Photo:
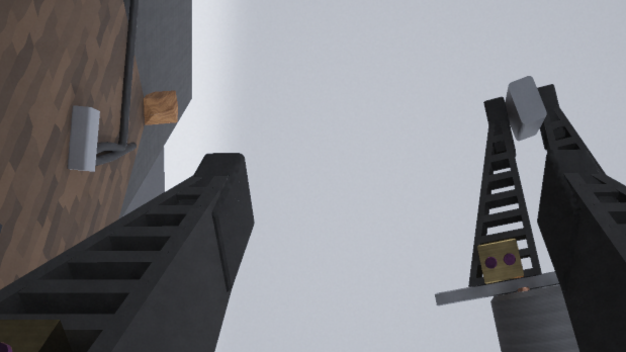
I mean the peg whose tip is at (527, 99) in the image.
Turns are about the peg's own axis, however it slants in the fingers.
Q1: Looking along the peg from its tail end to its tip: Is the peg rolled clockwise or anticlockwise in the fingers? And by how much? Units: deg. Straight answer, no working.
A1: clockwise, 7.9°
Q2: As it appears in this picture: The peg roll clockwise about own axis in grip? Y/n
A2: no
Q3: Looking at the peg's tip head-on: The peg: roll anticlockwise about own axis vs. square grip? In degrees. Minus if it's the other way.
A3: 7.9
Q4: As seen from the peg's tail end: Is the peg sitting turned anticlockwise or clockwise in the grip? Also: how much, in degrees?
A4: clockwise, 7.9°
